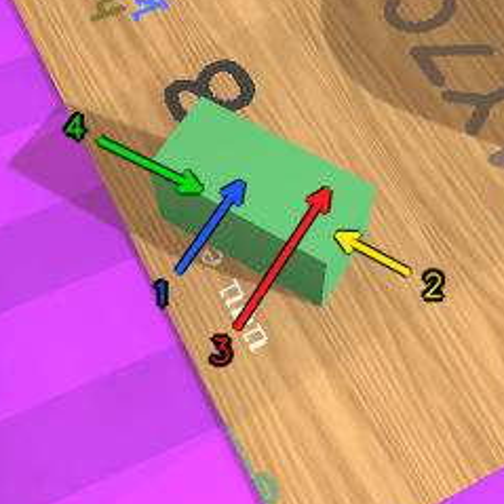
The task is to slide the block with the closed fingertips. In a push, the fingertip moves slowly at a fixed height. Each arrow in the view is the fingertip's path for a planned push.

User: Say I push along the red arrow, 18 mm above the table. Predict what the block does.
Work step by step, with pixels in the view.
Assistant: The push goes from [237, 326] to [326, 191].
In the view, it goes mostly up.
The center of mass is at [261, 203]. Projected to the push's height, it's at [261, 198].
The push's line passes right of the center of mass.
Pushing up, right of the center of mass, turns it counterclockwise.
Answer: It slides, and turns counterclockwise by about 45° (seen from above).
